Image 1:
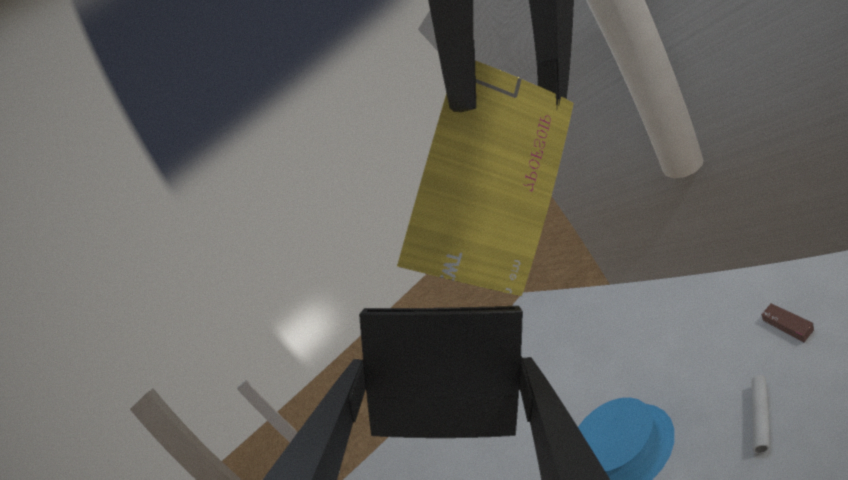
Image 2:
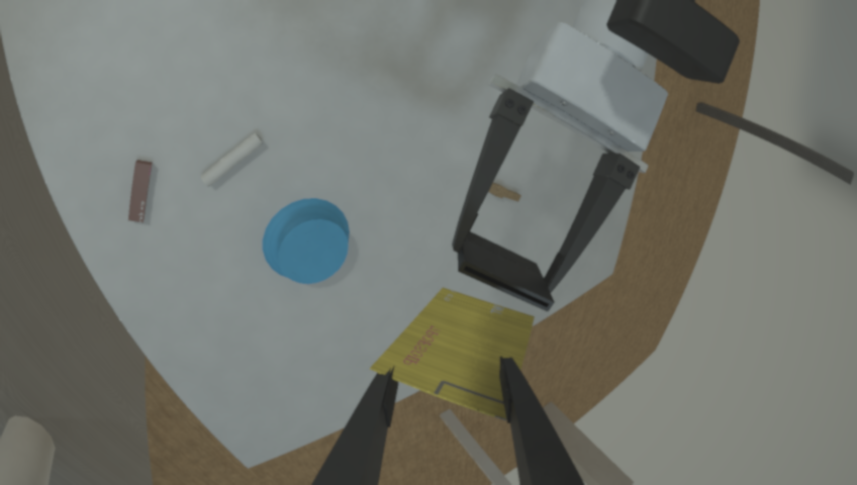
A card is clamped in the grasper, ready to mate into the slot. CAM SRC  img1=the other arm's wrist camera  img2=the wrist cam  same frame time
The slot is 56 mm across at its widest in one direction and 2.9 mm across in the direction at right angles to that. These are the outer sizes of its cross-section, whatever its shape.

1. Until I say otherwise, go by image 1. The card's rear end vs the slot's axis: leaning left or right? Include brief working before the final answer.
Tip at (462, 282)
50 mm back along its center line: (497, 160)
If it were straight, that would be at (459, 154)
The difference has a component of 38.9 px right
At about 2.57 px/mm, that's 38.9 / 2.57 = 15.1 mm
Its rear end leans asin(15.1 / 50) = 18° that way, so its tip points left
So: right

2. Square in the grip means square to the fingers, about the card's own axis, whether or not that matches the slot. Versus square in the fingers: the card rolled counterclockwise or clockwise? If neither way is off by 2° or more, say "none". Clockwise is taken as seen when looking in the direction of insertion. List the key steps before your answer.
Across its tip, its midline runs from (400, 267) to (518, 295)
Square in the fingers, that would run from (405, 271) to (510, 291)
So it's rolled about 15° clockwise
So: clockwise

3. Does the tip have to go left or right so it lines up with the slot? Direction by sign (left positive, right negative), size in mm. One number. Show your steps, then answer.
Tip at (462, 282), slot at (440, 310)
Gap along the axis ≈ 8.3 mm
Pushed straight in, it lands at (463, 302)
Its miss has a component of 22.5 px right
Scale that way ≈ 2.59 px/mm
Offset = 22.5 / 2.59 = 8.7 mm
So: 8.7

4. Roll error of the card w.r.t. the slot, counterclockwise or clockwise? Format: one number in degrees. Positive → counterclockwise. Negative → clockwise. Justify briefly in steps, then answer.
Across its tip, its midline runs from (400, 267) to (518, 295)
Matched to the slot, that would run from (400, 264) to (523, 299)
So it's rolled about 15° counterclockwise
So: 15

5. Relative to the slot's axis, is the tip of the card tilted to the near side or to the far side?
near side

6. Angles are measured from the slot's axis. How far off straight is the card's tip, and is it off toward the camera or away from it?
3°, toward the camera

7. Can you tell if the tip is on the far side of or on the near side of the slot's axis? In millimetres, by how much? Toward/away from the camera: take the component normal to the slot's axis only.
9.5 mm to the far side
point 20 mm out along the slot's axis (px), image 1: (439, 257)
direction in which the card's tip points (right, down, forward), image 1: [-0.27, 0.96, 0.08]
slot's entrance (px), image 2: (508, 287)
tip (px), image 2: (488, 302)
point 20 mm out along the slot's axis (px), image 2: (512, 305)
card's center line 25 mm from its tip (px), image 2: (477, 322)
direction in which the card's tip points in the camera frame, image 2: [0.35, -0.26, 0.90]
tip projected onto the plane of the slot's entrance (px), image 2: (486, 295)
